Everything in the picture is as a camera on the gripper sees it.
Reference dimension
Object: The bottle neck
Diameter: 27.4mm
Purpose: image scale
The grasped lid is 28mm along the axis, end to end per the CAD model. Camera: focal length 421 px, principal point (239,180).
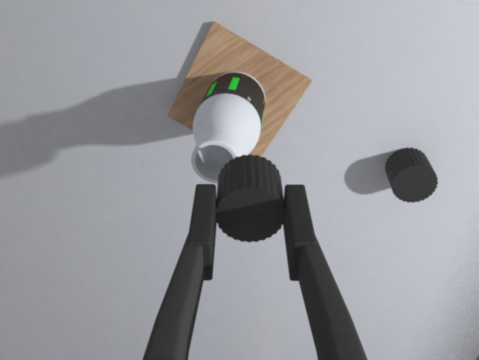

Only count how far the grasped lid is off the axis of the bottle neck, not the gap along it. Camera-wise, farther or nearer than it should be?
Nearer

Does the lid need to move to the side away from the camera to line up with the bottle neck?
Yes

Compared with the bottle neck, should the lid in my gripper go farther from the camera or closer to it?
It should go farther from the camera.

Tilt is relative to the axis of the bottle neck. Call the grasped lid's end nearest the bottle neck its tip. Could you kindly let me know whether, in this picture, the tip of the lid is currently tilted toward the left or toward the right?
The tip is tilted toward the left.

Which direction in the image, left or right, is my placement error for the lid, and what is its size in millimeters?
Right, 21 mm

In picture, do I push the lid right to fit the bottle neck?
No

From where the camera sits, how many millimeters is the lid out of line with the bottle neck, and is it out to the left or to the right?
21 mm, to the right
